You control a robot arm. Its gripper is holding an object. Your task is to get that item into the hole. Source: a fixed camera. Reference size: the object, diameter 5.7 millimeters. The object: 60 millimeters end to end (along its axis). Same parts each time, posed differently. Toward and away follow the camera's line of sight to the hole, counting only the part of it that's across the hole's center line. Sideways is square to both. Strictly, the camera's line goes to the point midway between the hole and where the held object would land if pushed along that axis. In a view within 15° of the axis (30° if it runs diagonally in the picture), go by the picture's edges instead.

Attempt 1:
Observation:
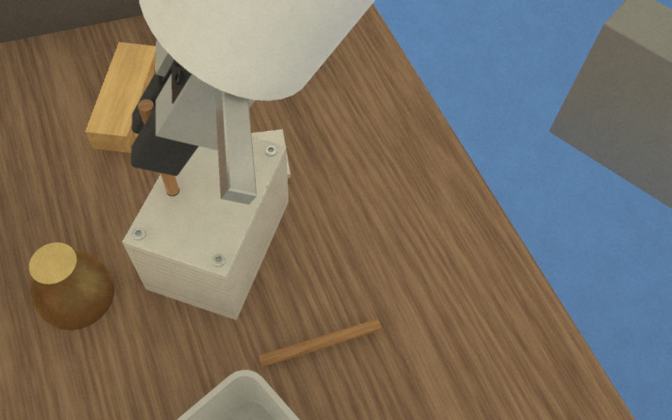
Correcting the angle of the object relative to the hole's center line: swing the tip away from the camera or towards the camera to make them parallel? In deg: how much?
0 degrees
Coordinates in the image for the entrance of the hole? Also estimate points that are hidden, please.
[172, 190]

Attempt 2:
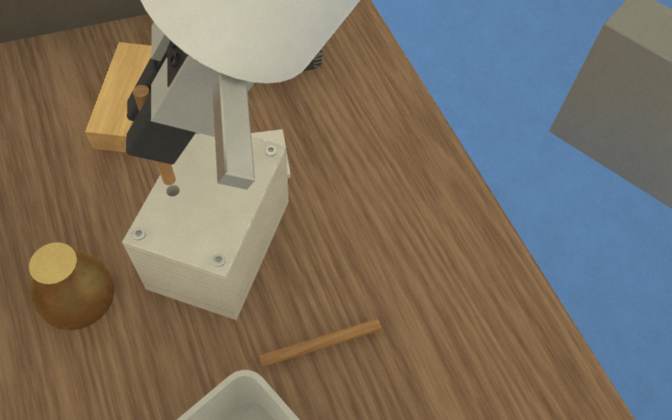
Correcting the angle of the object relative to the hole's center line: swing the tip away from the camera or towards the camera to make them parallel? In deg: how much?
0 degrees
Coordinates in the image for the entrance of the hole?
[172, 190]
